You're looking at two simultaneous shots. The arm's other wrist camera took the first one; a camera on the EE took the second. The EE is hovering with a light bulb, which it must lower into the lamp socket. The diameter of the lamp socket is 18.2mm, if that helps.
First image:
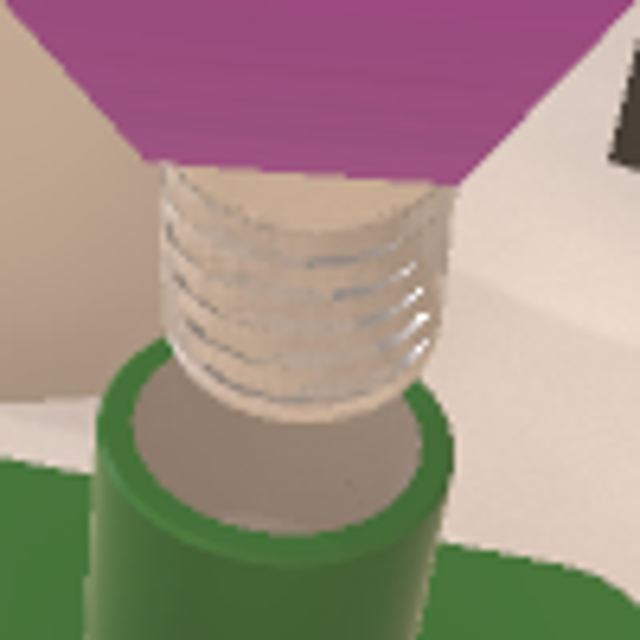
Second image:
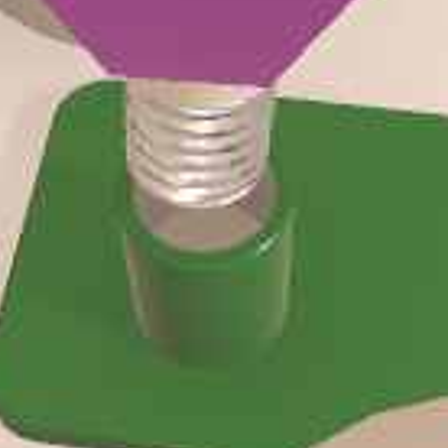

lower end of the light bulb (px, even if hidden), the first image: (301, 324)
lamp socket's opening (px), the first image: (278, 429)
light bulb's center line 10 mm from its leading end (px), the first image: (306, 204)
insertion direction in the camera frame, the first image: [-0.13, 0.68, 0.72]
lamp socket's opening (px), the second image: (204, 189)
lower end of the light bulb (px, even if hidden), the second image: (196, 158)
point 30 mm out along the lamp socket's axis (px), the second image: (194, 25)
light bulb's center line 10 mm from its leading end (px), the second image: (199, 97)
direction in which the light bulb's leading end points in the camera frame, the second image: [-0.06, 0.59, 0.81]
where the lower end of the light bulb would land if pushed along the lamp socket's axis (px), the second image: (199, 195)
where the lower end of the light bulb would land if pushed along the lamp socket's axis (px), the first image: (288, 420)
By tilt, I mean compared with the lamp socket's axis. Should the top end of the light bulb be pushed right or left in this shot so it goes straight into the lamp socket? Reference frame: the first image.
Right.
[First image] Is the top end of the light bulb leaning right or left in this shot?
Left.
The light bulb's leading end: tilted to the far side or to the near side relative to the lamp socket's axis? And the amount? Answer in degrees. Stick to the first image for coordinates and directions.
far side, 7 degrees
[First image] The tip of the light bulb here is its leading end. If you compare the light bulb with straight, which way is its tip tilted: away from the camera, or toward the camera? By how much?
Away from the camera, 7 degrees
